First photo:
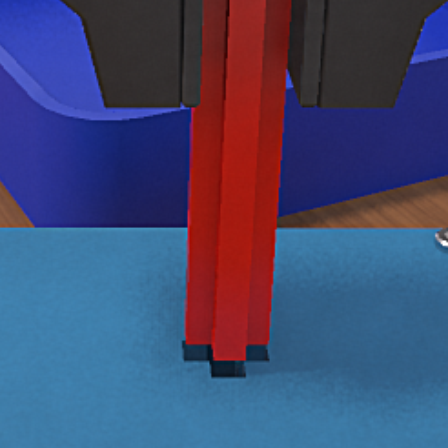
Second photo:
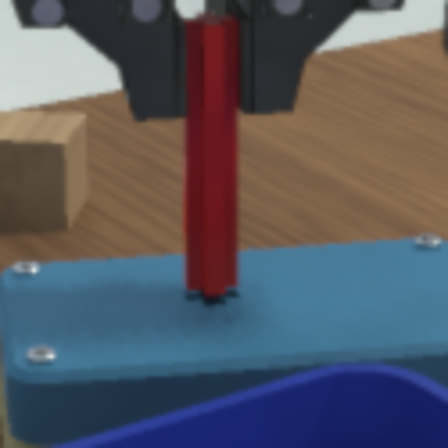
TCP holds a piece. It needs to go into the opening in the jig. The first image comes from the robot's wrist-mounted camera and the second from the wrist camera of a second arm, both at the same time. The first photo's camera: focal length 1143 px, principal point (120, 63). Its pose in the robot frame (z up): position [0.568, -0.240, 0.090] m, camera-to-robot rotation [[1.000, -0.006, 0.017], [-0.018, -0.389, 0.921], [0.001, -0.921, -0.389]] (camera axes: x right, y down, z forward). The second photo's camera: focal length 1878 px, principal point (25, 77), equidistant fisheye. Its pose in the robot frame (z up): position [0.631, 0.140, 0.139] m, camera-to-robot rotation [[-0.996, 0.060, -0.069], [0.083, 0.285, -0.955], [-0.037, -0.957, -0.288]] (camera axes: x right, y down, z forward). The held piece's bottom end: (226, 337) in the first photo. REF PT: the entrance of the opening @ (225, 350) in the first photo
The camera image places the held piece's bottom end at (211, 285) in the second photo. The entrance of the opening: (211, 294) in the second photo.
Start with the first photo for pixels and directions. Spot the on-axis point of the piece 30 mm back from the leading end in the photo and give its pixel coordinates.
(238, 73)
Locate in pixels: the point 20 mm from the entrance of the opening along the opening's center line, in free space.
(232, 183)
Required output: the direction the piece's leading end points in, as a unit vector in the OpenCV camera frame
[0.00, 0.92, 0.38]
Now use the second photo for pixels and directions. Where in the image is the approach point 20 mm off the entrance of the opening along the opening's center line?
(211, 180)
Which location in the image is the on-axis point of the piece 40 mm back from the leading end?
(209, 51)
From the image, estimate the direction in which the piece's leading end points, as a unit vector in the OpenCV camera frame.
[0.04, 0.96, 0.29]
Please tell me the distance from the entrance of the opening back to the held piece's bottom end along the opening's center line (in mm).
1.7 mm
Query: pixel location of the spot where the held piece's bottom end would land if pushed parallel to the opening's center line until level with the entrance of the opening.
(211, 294)
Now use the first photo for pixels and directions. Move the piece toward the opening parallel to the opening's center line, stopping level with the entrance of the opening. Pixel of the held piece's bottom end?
(225, 350)
